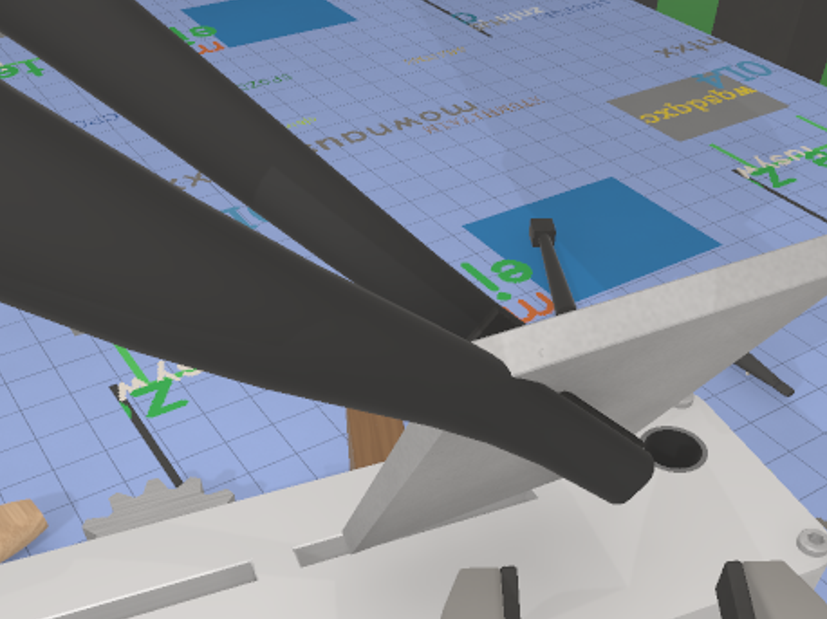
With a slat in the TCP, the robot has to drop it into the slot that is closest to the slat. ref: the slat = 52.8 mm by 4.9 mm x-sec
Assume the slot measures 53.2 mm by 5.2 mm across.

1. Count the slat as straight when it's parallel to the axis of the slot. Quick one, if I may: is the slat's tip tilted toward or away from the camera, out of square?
Away
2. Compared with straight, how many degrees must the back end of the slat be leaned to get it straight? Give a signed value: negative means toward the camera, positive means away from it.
+29°
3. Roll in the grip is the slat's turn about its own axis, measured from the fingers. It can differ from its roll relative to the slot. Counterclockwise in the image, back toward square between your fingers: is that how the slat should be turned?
No
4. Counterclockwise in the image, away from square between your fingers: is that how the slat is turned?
Yes
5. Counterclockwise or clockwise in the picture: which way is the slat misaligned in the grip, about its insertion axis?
counterclockwise
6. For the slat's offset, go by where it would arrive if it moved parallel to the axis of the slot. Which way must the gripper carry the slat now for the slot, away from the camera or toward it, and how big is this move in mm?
Away from the camera, 2.7 mm.
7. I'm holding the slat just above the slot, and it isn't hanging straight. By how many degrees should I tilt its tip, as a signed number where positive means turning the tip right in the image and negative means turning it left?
14°
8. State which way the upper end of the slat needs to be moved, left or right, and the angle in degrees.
Left, 14 degrees
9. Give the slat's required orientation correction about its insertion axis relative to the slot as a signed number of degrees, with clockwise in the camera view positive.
4°
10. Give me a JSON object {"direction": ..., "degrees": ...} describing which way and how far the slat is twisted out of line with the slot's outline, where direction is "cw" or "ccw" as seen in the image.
{"direction": "ccw", "degrees": 4}
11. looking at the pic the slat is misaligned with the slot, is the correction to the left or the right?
to the left
